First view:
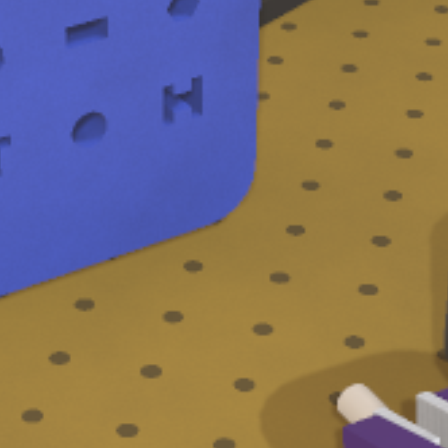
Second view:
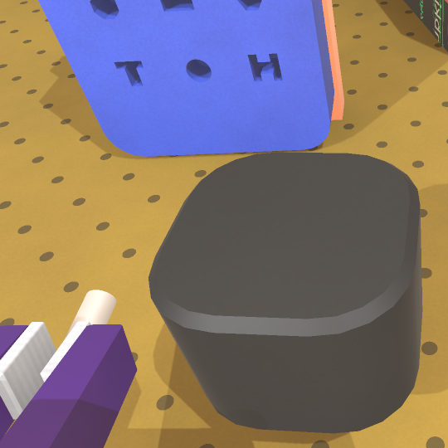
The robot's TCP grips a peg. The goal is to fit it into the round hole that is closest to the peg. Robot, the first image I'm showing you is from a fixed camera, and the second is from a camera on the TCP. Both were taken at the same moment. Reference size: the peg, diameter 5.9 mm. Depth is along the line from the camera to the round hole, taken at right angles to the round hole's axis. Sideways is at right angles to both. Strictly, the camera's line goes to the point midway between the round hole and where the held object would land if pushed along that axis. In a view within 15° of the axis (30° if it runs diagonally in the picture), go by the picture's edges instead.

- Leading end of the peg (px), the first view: (352, 398)
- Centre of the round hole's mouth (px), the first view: (89, 130)
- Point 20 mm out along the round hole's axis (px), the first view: (143, 177)
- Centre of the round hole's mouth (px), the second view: (198, 71)
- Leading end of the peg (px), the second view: (101, 298)
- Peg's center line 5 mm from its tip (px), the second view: (92, 318)
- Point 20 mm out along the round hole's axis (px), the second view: (182, 105)
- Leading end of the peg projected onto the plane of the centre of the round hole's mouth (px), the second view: (199, 87)
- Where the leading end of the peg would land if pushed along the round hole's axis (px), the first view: (83, 157)

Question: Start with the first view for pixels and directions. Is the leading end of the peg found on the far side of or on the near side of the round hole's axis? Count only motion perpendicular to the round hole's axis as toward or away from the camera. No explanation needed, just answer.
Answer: Far side
